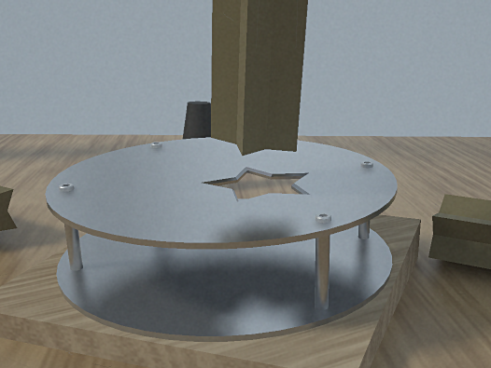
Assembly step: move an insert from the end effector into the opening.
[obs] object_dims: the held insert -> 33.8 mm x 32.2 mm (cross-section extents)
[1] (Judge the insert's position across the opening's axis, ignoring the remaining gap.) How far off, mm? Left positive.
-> 0.9 mm

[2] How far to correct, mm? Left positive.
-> -0.9 mm

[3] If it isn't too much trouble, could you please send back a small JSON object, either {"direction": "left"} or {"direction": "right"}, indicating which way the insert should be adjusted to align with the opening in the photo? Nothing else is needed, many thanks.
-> {"direction": "right"}

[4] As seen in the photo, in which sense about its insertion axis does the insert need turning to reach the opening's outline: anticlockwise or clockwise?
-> clockwise

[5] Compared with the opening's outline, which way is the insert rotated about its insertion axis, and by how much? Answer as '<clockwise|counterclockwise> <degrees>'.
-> counterclockwise 3

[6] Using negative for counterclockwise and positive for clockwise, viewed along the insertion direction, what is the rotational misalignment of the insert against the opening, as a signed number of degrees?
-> -3°

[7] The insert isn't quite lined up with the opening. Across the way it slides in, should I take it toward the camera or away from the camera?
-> away

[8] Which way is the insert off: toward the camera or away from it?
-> Toward the camera, 4.9 mm.

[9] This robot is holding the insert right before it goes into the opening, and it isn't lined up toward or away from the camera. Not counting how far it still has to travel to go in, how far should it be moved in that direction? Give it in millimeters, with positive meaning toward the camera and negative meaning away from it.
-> -4.9 mm

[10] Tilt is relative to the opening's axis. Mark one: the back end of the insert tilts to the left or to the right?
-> right

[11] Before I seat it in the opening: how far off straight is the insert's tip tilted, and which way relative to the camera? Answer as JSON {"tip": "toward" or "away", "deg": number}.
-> {"tip": "away", "deg": 7}
